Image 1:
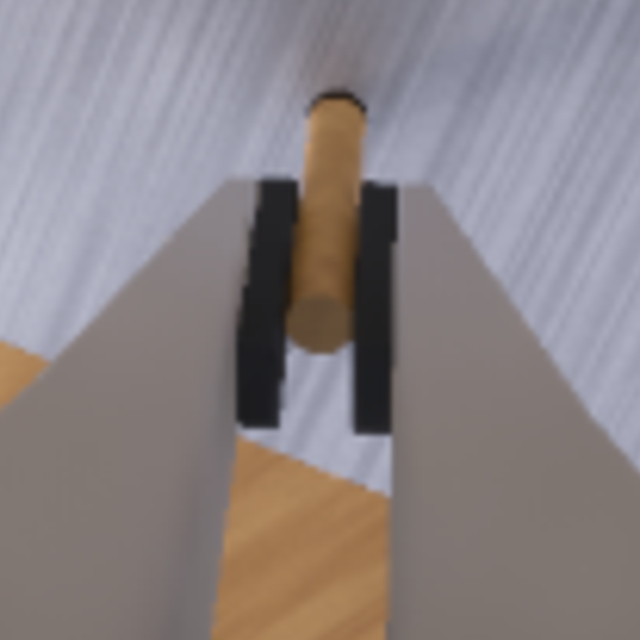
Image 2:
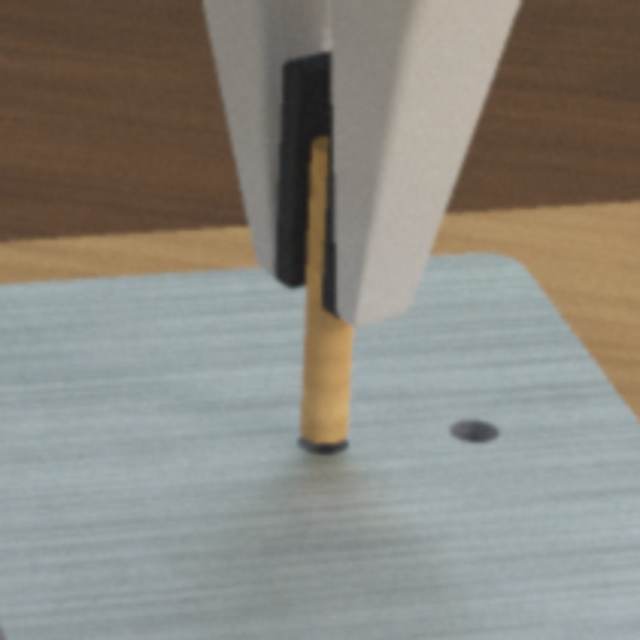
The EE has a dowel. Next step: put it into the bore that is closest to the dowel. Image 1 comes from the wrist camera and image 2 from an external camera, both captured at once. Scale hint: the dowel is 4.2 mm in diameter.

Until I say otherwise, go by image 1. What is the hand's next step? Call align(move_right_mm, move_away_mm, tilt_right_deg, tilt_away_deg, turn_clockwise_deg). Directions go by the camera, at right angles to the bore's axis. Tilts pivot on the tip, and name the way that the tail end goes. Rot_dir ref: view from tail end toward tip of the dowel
align(0.0, 0.0, 0, 0, 0)
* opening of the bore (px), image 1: (337,117)
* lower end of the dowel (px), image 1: (337,124)
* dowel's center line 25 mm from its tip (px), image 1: (320,313)
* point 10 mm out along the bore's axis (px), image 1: (331,184)
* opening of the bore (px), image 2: (323,443)
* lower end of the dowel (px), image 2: (323,432)
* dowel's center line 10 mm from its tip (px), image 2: (328,326)
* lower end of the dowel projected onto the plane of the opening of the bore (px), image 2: (323,443)
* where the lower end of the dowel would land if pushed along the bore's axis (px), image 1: (337,117)

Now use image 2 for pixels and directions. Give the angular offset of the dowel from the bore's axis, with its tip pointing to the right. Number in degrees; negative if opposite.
0
